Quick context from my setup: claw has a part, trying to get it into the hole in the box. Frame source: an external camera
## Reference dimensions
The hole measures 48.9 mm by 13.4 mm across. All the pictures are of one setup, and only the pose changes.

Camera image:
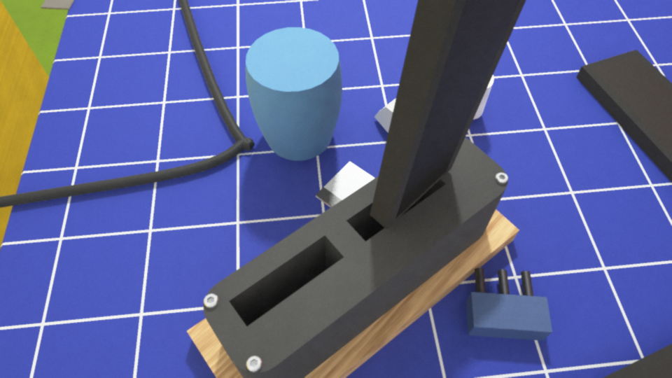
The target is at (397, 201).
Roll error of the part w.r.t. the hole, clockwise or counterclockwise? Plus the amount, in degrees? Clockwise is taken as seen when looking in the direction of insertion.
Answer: counterclockwise, 7 degrees
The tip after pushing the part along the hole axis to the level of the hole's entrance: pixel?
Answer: (411, 193)
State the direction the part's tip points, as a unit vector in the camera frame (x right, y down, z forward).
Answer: [-0.05, 0.50, 0.86]
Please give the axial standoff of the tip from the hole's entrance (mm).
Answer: 0.6 mm

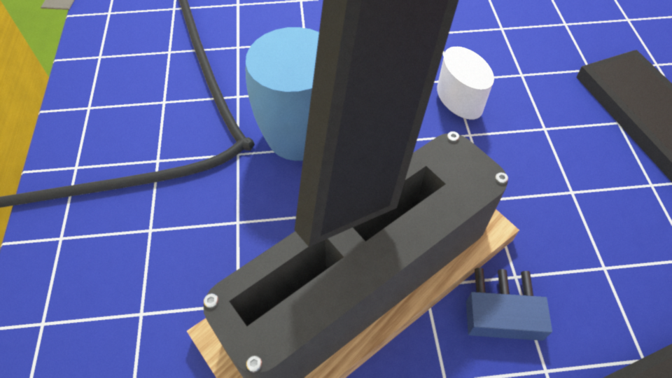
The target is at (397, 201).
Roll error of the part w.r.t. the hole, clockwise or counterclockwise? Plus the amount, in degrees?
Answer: clockwise, 3 degrees
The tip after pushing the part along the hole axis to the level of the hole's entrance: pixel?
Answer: (346, 238)
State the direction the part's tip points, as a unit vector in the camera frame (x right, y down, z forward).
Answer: [-0.14, 0.75, 0.65]
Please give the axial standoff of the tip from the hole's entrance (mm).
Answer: 15.4 mm

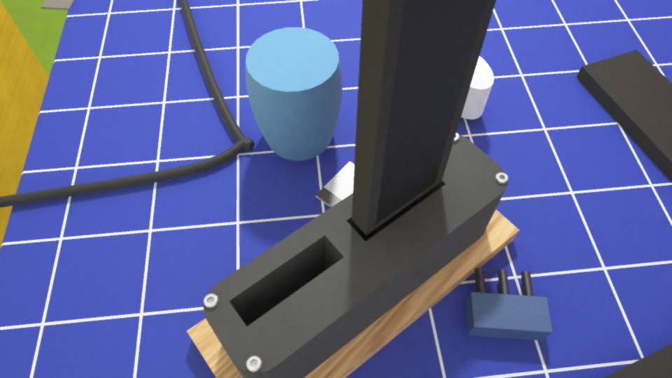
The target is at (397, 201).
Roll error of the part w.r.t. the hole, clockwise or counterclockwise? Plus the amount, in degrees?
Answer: 0 degrees
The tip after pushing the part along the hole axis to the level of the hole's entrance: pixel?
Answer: (397, 201)
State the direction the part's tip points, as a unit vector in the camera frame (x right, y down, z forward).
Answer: [0.00, 0.55, 0.83]
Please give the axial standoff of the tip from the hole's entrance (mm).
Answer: 0.2 mm

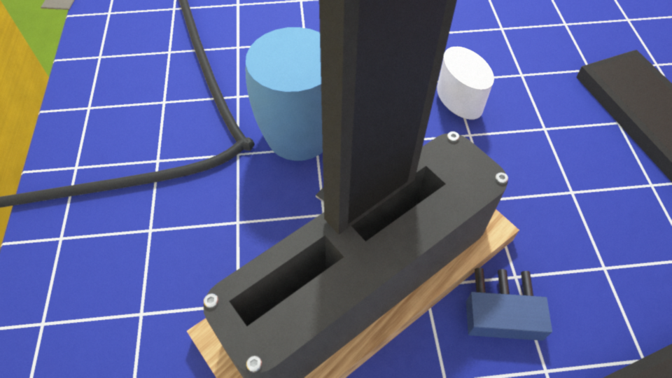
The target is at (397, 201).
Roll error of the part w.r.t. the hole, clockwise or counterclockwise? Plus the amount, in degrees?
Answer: counterclockwise, 1 degree
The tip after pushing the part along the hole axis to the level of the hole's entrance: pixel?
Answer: (370, 201)
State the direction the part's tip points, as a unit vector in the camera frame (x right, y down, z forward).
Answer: [-0.01, 0.55, 0.83]
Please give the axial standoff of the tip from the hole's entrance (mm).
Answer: 0.2 mm

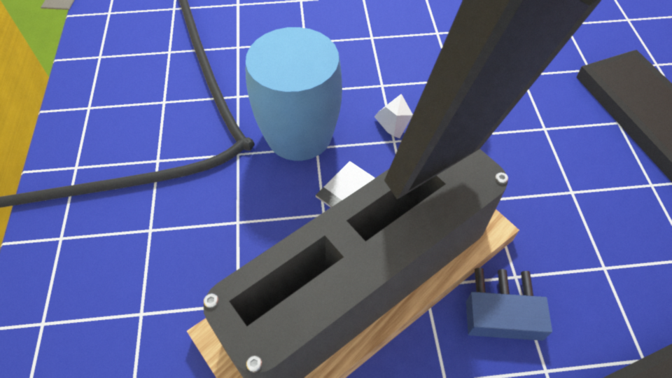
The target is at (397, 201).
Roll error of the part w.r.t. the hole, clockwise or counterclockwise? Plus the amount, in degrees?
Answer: clockwise, 5 degrees
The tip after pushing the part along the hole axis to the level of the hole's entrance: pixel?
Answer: (427, 182)
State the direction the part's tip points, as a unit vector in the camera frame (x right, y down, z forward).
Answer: [-0.06, 0.32, 0.95]
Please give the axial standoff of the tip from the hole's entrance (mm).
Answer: 13.2 mm

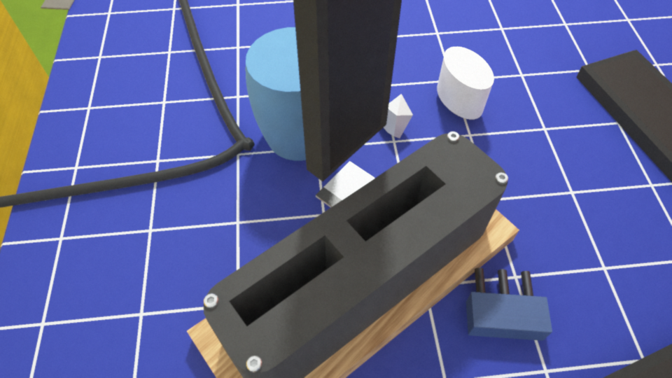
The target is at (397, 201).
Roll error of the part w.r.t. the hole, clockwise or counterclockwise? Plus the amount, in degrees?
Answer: counterclockwise, 10 degrees
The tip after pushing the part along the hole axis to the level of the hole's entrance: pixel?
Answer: (347, 155)
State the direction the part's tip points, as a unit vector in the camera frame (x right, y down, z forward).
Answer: [0.00, 0.55, 0.83]
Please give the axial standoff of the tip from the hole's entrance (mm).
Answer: 5.2 mm

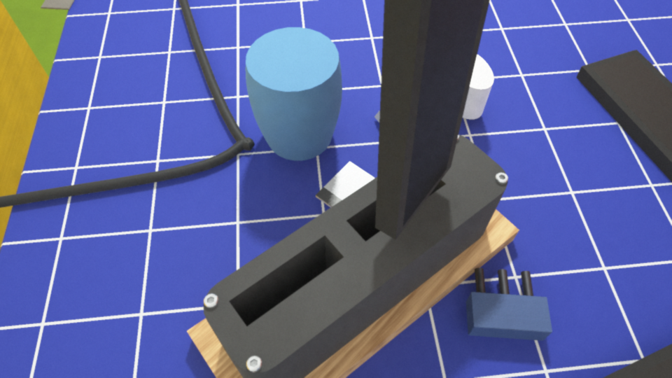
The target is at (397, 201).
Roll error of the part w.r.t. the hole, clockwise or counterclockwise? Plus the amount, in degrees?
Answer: counterclockwise, 15 degrees
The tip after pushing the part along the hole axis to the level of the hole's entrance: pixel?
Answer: (411, 209)
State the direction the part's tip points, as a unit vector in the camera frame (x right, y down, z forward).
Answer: [0.04, 0.57, 0.82]
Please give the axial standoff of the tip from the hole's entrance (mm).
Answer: 9.4 mm

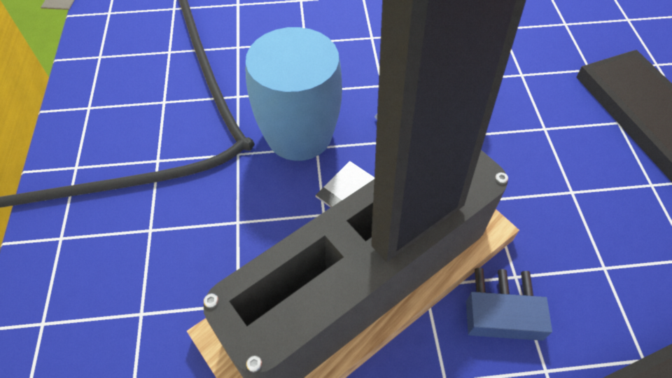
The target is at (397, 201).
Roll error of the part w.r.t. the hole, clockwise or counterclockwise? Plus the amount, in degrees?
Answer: clockwise, 1 degree
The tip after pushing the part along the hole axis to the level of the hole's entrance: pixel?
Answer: (418, 228)
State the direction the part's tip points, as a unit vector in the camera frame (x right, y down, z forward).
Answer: [0.03, 0.58, 0.81]
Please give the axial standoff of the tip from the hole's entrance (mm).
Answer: 1.1 mm
